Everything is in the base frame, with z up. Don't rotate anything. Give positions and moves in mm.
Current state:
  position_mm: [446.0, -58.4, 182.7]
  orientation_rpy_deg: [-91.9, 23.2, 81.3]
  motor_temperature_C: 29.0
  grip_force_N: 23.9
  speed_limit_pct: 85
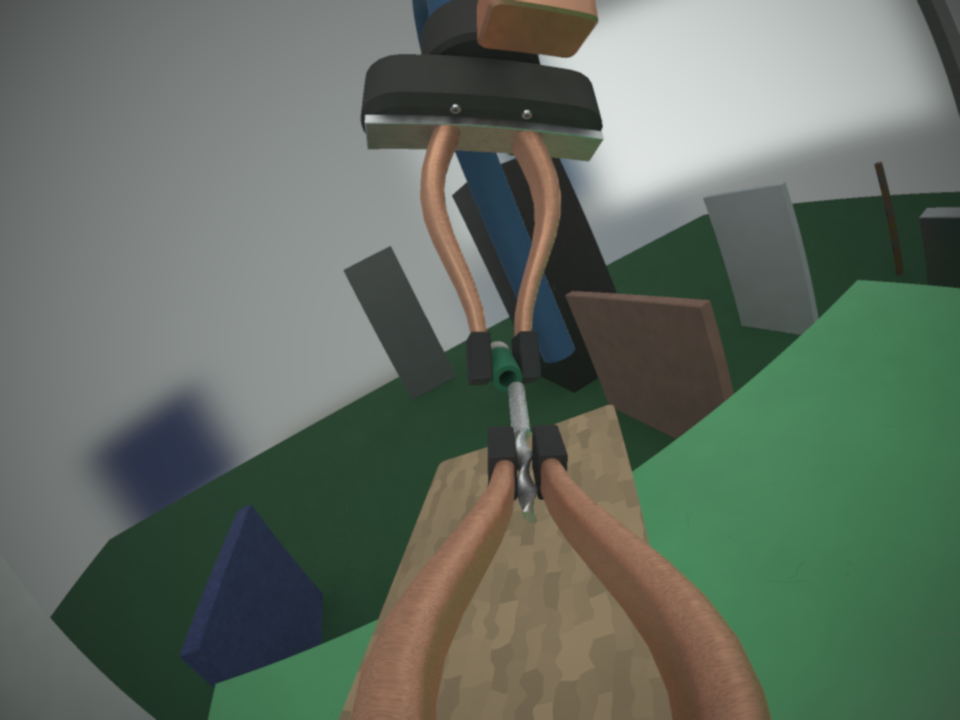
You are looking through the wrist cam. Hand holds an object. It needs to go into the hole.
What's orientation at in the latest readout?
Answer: [-91.9, 23.2, 81.3]

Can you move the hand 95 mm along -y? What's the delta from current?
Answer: [0.0, -95.0, 0.0]
